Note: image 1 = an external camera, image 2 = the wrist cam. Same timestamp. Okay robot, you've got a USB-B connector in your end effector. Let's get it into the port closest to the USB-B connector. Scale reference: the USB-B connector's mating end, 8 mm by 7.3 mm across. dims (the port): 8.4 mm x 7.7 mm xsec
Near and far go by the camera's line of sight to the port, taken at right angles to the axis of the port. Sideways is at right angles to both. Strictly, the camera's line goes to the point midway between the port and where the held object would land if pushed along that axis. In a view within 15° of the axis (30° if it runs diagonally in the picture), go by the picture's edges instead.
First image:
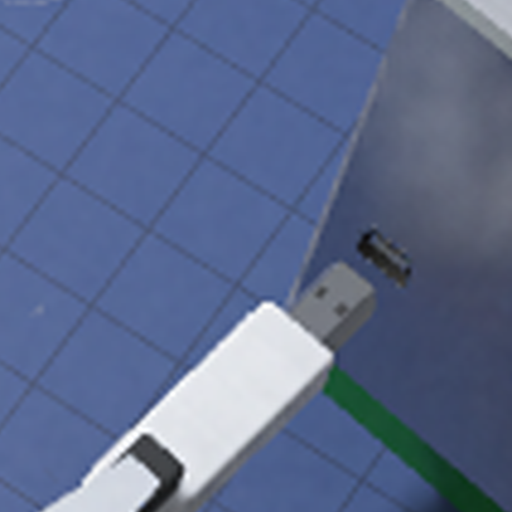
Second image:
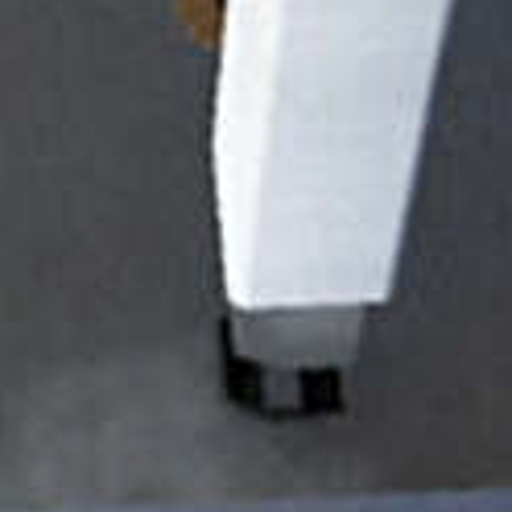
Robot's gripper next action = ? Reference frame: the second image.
It's lined up and straight, so guide it straight in.

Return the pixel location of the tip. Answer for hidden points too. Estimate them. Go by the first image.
(353, 285)

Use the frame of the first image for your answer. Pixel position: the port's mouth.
(385, 256)

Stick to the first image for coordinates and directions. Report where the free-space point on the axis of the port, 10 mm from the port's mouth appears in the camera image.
(337, 303)

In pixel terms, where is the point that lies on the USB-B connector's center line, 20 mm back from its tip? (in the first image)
(256, 381)

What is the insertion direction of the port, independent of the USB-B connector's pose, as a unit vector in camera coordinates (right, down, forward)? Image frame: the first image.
[0.71, -0.64, 0.29]

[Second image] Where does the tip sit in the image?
(288, 312)

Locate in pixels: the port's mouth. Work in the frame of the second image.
(280, 357)

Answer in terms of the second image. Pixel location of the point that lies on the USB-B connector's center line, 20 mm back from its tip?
(314, 148)

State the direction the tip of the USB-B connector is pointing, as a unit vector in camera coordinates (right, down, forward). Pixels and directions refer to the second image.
[-0.04, 0.58, 0.82]

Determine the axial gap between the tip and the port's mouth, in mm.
6

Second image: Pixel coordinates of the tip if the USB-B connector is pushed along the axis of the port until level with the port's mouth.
(281, 359)

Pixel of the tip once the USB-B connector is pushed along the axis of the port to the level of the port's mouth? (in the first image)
(384, 255)
